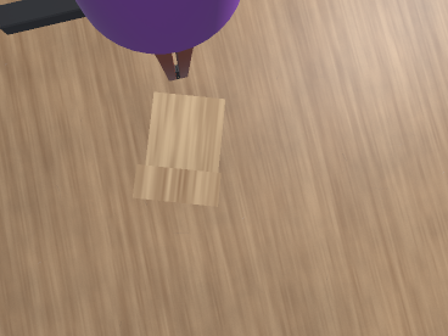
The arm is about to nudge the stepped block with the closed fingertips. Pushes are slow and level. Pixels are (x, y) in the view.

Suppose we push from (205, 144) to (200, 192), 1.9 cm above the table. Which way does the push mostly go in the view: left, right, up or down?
down

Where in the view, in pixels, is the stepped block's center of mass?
(181, 165)

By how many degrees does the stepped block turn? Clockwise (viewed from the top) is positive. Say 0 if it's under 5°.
27
